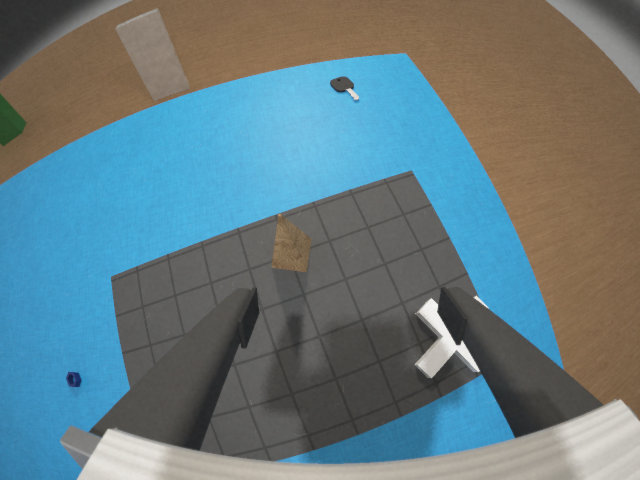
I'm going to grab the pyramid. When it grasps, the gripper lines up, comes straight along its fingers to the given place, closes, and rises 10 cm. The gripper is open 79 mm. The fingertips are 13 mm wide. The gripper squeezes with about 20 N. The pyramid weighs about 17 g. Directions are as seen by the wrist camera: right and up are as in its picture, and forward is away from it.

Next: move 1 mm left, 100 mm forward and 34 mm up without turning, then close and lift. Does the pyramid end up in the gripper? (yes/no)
no
